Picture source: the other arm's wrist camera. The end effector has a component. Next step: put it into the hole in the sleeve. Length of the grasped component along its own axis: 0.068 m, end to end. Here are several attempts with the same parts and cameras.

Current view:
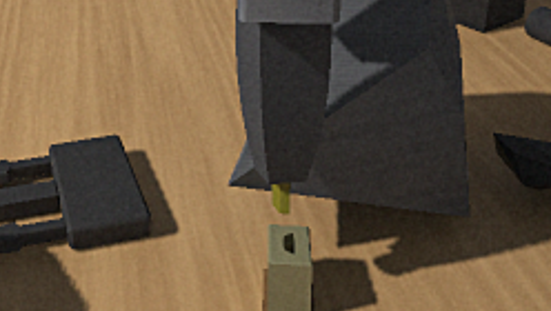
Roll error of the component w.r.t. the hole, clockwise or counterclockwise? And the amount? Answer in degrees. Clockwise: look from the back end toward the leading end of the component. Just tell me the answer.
counterclockwise, 19°
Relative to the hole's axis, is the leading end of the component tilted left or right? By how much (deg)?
right, 1°
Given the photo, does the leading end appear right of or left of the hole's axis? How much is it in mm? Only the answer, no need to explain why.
left, 2 mm
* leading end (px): (279, 208)
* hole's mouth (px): (289, 243)
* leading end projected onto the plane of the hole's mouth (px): (279, 242)

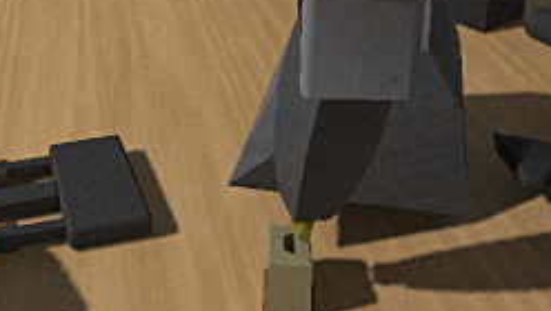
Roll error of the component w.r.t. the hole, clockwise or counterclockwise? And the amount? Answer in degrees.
counterclockwise, 21°
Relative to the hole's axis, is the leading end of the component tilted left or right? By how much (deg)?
left, 9°
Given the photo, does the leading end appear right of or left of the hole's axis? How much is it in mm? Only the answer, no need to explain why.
right, 2 mm
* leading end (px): (297, 231)
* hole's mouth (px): (289, 243)
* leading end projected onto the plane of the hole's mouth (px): (297, 243)

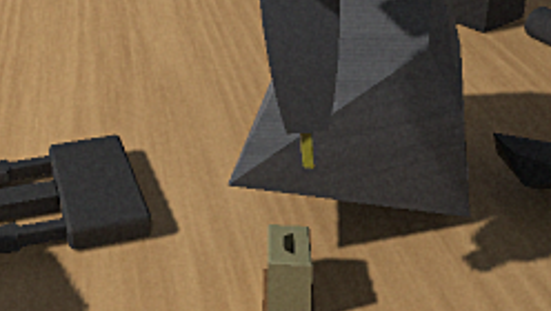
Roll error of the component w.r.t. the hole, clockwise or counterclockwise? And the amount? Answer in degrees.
counterclockwise, 2°
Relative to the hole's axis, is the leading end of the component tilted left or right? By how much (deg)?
right, 5°
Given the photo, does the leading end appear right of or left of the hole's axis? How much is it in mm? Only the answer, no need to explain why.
right, 3 mm
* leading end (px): (307, 163)
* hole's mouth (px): (289, 243)
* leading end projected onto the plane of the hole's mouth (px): (304, 253)

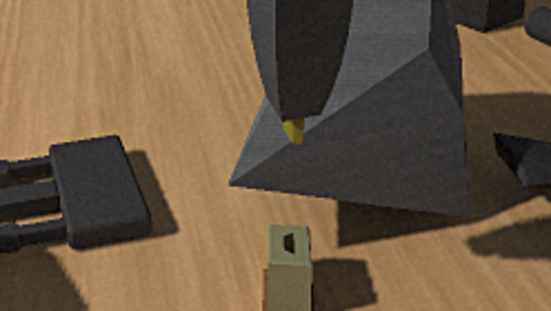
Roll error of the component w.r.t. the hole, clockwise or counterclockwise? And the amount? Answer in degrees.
counterclockwise, 20°
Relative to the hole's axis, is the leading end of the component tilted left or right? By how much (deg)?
0°
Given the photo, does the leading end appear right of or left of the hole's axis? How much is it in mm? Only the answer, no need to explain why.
0 mm
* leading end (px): (291, 135)
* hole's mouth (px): (289, 243)
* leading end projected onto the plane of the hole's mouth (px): (289, 243)

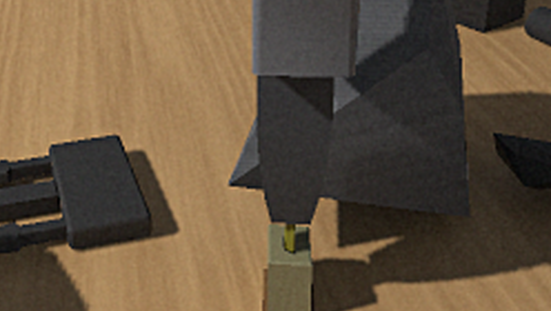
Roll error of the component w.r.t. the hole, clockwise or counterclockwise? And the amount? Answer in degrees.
0°
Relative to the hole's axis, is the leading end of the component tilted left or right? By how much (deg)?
0°
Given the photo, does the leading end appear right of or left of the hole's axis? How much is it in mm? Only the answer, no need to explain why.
0 mm
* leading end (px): (289, 242)
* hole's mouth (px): (289, 243)
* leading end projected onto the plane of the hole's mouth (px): (289, 243)

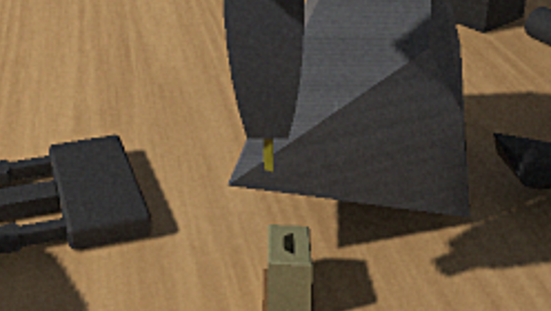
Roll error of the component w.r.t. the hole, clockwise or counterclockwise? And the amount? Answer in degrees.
0°
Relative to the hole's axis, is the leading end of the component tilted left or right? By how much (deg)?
right, 2°
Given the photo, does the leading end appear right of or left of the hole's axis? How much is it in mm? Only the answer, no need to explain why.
left, 5 mm
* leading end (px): (268, 164)
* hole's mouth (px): (289, 243)
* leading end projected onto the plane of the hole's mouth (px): (267, 256)
